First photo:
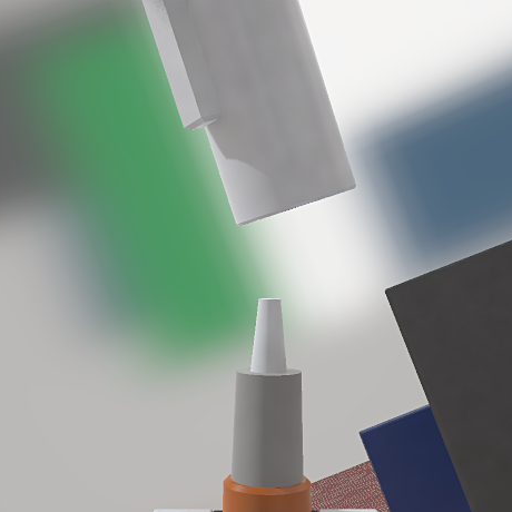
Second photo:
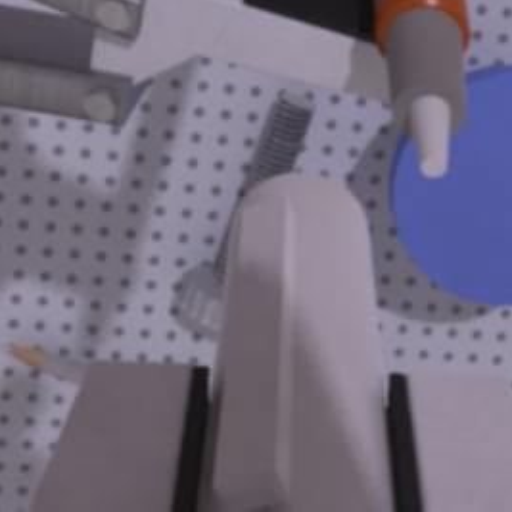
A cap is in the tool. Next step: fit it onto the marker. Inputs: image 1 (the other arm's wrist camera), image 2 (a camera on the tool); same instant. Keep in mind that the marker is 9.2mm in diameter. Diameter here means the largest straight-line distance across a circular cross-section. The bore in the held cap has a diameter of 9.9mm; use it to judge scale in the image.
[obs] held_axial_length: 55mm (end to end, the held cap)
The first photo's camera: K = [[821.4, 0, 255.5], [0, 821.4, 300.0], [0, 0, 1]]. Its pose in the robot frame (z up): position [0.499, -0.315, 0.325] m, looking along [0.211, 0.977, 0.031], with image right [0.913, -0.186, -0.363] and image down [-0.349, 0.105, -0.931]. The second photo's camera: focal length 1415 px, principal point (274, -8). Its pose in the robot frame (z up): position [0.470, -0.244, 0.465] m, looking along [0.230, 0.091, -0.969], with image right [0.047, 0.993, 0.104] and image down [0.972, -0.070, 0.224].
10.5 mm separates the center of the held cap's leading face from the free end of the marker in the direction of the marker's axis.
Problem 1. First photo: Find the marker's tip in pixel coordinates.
(269, 299)

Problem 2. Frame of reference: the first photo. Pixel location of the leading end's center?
(296, 207)

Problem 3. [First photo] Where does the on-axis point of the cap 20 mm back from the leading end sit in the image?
(239, 26)

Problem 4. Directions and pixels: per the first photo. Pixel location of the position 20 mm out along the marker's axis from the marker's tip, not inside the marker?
(272, 137)

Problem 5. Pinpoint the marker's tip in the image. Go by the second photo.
(433, 167)

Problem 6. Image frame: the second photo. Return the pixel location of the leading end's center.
(299, 235)

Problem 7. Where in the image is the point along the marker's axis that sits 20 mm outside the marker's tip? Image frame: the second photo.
(445, 310)

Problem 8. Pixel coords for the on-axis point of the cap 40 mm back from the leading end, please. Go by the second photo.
(296, 475)

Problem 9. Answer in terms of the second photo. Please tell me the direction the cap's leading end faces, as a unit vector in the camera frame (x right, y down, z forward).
[0.02, -0.26, 0.97]

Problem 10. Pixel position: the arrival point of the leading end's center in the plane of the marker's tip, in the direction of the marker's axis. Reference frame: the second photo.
(302, 164)

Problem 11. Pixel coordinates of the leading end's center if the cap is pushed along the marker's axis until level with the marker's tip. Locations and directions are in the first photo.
(295, 304)

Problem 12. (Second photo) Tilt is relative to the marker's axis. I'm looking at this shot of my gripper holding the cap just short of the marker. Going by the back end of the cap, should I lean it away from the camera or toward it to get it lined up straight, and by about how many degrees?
Away from the camera, 19°

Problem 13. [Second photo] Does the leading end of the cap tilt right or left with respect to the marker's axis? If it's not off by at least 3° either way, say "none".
none

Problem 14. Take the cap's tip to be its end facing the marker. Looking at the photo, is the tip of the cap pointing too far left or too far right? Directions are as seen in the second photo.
It's pointing too far left.
